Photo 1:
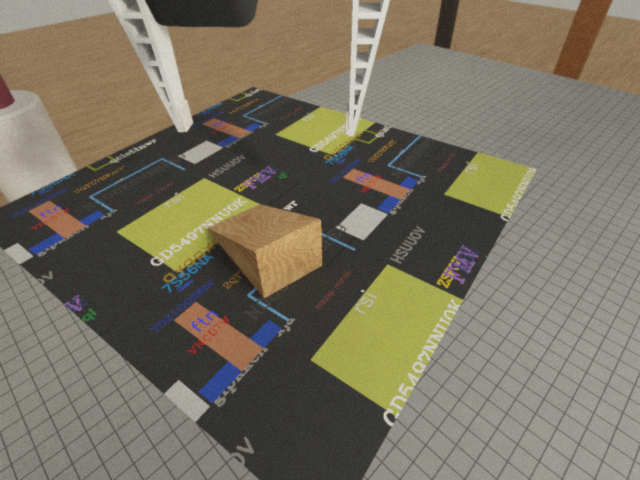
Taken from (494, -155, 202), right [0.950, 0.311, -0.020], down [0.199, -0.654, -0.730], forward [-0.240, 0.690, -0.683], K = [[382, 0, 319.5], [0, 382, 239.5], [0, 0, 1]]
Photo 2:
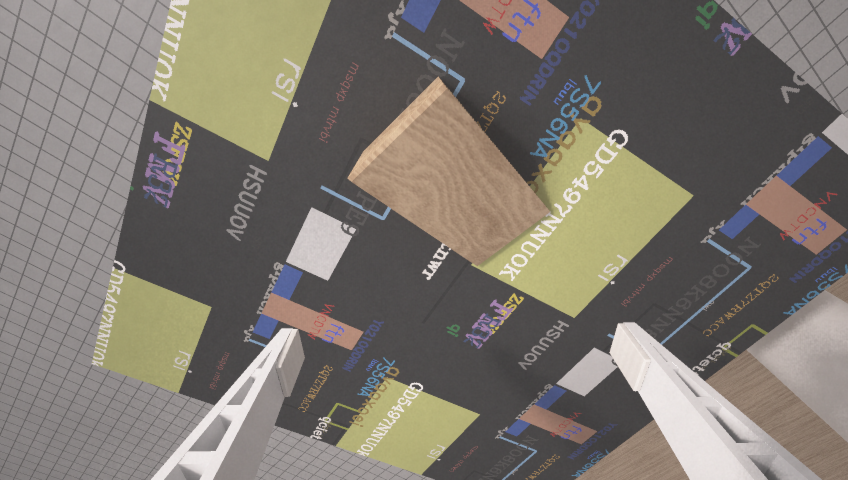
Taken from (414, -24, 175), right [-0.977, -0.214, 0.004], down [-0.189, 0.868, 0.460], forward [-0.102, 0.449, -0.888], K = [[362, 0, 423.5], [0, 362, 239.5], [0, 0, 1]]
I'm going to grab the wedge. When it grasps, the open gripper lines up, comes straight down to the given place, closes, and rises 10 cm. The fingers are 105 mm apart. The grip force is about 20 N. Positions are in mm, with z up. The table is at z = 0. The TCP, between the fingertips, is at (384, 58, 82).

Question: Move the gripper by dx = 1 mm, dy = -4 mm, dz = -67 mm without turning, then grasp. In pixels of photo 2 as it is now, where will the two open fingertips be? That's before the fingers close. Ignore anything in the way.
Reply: (341, 240) and (552, 236)

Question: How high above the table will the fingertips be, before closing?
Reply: 15 mm

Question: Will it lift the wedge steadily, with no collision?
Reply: No
